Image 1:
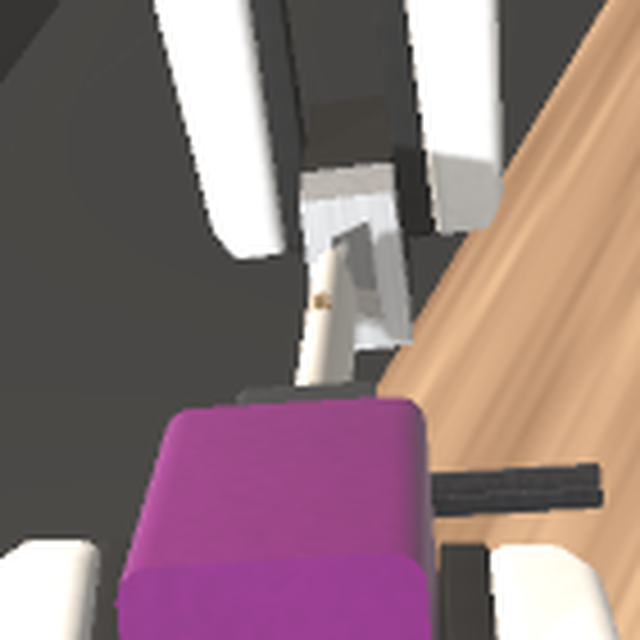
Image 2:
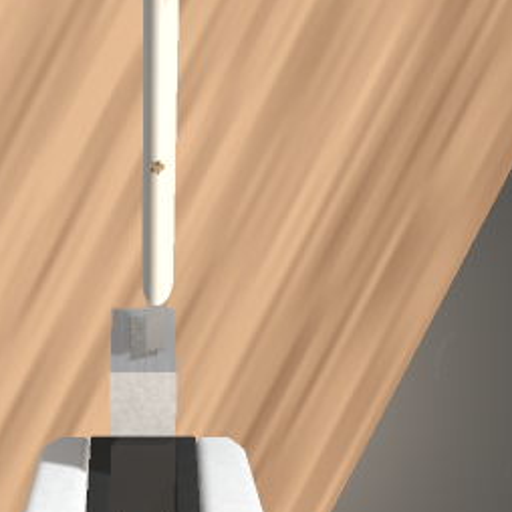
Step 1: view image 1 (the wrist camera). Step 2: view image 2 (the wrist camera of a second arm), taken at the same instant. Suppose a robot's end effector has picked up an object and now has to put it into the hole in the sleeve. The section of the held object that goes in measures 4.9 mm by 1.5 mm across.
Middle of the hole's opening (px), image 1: (356, 273)
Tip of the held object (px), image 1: (336, 284)
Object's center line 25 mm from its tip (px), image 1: (321, 411)
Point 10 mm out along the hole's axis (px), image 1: (354, 330)
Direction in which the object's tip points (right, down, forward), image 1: [0.04, -0.13, 0.99]
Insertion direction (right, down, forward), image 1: [0.02, -0.19, 0.98]
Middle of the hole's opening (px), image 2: (143, 339)
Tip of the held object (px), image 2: (157, 333)
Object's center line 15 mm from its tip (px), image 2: (158, 174)
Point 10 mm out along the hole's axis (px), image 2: (143, 231)
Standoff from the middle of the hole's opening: 0.3 mm
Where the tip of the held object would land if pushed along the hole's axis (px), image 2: (157, 336)
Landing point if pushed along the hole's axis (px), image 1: (336, 282)
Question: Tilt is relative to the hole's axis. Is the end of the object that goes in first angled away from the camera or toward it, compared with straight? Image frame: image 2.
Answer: away
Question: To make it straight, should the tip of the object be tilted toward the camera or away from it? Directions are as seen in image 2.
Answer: The tip should be tilted 4° toward the camera.
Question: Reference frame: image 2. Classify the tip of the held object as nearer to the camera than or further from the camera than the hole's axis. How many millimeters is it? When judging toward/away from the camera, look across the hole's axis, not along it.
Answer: 0.4 mm further
